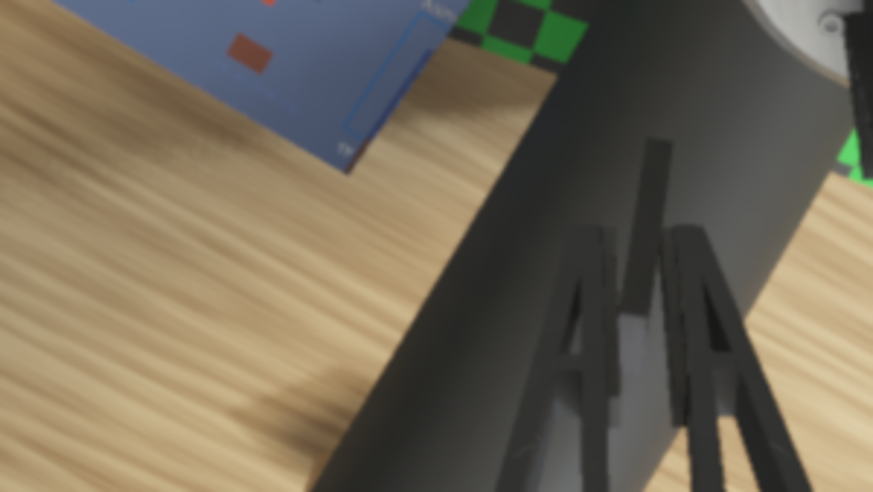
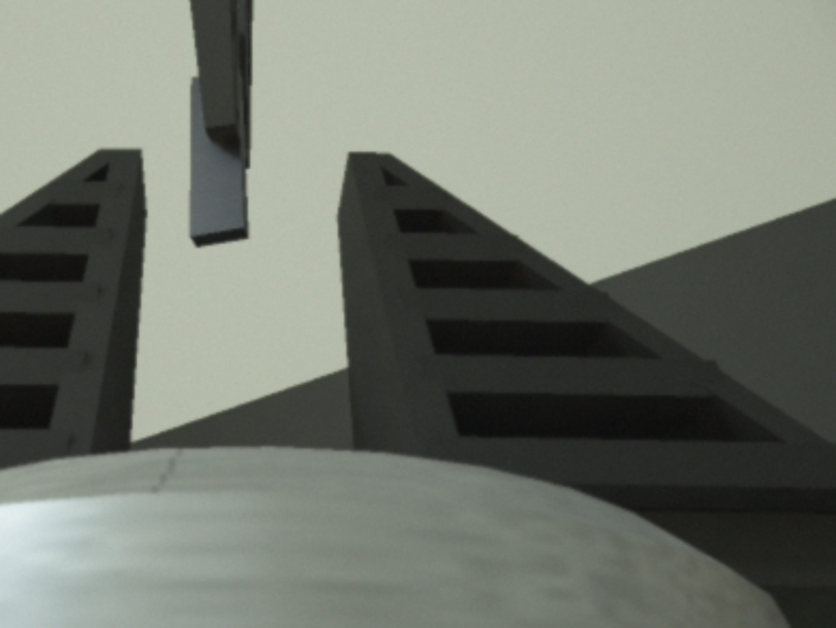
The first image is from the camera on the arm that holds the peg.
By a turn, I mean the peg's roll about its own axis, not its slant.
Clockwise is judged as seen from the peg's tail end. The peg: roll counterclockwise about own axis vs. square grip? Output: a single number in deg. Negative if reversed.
-5

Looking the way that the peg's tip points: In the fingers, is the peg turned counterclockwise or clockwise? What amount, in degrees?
Clockwise, 5°
